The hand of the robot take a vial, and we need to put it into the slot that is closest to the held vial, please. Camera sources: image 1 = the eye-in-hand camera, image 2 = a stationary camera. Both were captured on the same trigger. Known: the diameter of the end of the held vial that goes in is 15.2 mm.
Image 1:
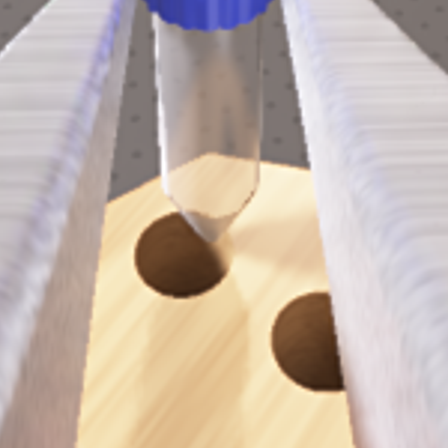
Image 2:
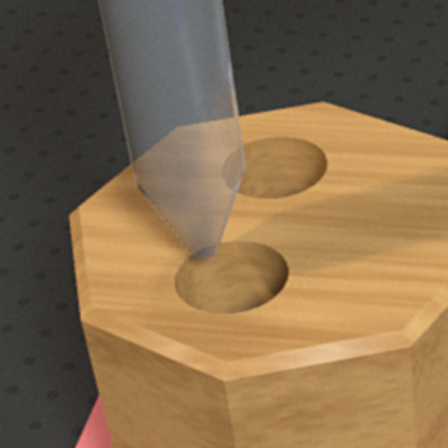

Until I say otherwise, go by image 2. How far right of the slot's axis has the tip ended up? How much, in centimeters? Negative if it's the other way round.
-0.33

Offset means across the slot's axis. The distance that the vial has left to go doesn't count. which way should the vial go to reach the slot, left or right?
right
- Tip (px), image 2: (203, 251)
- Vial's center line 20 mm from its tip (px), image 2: (183, 131)
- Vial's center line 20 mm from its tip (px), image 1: (210, 149)
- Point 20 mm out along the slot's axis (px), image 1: (178, 170)

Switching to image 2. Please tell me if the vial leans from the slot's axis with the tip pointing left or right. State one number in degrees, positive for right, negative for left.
0.2
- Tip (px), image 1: (211, 232)
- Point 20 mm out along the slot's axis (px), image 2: (213, 158)
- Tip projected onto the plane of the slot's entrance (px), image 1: (212, 240)
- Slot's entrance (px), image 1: (183, 252)
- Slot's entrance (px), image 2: (231, 276)
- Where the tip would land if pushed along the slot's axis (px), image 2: (206, 263)

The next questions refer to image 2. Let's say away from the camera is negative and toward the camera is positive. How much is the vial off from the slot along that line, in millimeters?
-3.8 mm

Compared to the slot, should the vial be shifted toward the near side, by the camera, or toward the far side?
Toward the near side, 3.8 mm.
